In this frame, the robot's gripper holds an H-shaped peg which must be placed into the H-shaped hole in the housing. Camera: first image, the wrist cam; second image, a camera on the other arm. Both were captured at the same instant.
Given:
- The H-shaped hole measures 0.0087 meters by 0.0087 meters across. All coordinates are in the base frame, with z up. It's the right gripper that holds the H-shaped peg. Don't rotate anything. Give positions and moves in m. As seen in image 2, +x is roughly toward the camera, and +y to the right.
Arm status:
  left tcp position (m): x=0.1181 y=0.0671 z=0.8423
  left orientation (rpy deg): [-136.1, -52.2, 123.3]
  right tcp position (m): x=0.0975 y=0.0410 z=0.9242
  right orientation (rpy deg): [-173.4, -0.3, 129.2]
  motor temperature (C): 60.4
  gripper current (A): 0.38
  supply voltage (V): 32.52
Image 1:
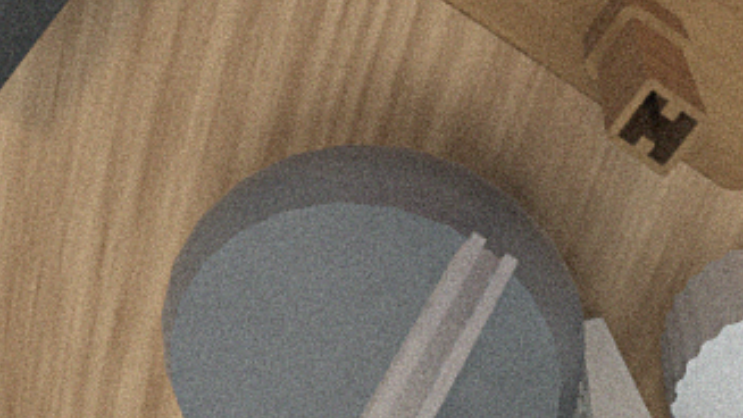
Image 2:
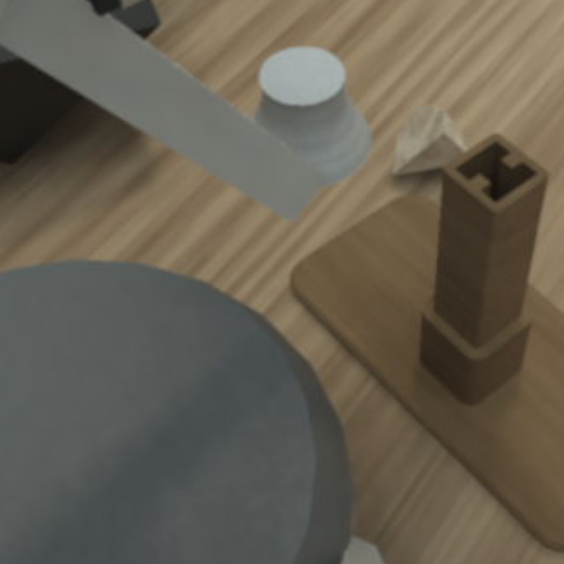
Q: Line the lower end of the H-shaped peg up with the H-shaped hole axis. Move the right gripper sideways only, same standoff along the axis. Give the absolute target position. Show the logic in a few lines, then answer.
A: Now at x=0.0975 y=0.0410 z=0.9242
Move by x=-0.0083 y=0.0293 z=0.0000
x: 0.0975 - 0.0083 = 0.0892
y: 0.0410 + 0.0293 = 0.0703
z: 0.9242 + 0.0000 = 0.9242
Answer: x=0.0892 y=0.0703 z=0.9242

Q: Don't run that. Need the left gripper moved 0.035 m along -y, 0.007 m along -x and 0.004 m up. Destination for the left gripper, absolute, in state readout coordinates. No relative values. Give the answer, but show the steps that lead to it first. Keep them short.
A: Now at x=0.1181 y=0.0671 z=0.8423
Move by x=-0.0070 y=-0.0350 z=0.0040
x: 0.1181 - 0.0070 = 0.1111
y: 0.0671 - 0.0350 = 0.0321
z: 0.8423 + 0.0040 = 0.8463
Answer: x=0.1111 y=0.0321 z=0.8463

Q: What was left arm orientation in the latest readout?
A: [-136.1, -52.2, 123.3]
